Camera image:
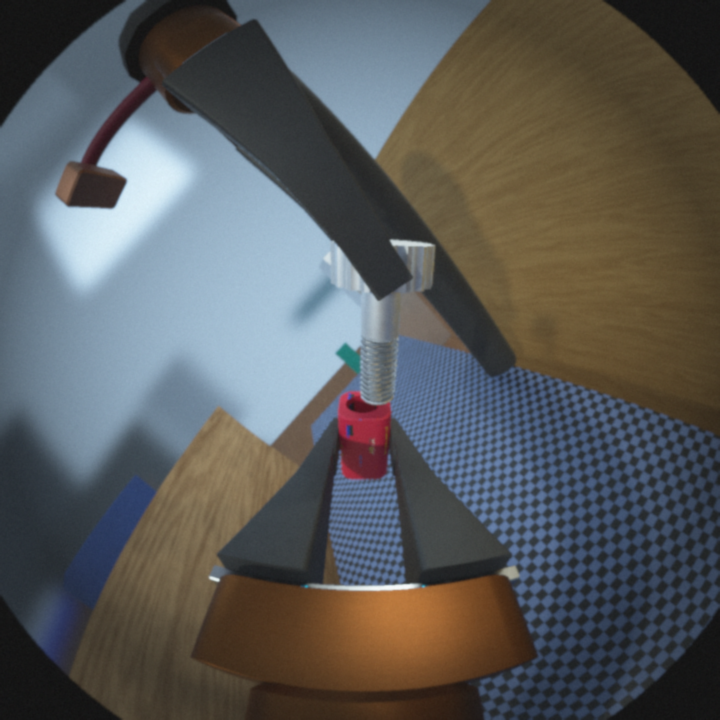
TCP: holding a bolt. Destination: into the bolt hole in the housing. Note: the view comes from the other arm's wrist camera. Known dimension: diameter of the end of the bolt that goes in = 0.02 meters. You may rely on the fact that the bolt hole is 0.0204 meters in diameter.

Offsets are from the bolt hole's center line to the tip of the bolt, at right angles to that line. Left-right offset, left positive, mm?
-8.7 mm
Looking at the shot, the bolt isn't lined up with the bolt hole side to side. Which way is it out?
Right
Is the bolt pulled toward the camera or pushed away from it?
pulled
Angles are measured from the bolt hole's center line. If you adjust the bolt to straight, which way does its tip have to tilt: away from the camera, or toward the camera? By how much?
Toward the camera, 6 degrees
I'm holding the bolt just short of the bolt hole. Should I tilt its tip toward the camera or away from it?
Toward the camera.
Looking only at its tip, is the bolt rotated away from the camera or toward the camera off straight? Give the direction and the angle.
Away from the camera, 6°
